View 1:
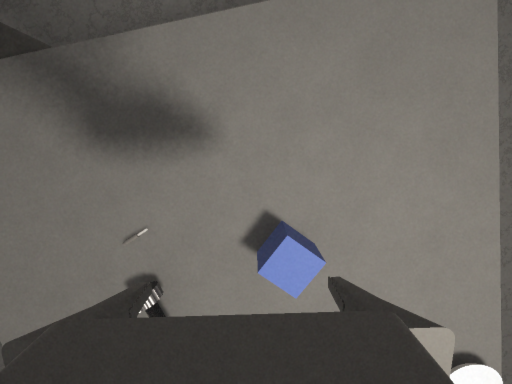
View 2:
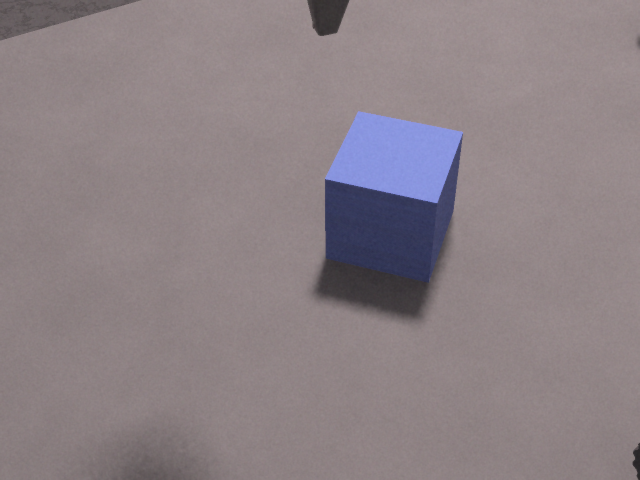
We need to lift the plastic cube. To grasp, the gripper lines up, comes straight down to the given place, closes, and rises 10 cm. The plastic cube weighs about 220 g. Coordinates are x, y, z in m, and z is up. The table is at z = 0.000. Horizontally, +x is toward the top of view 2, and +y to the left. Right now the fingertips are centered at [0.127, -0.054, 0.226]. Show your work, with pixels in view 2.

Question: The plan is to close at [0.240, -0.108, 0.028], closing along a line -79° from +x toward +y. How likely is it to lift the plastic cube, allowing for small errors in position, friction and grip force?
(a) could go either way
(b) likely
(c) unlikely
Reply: Open fingertips: [304, 170] and [465, 149]
Their height above the table: 0.028 m
Way in: clear.
The fingers overlap it by 0.035 m from their tips.
They meet a corner or a slope.
That's too steep for friction to hold.
Answer: c
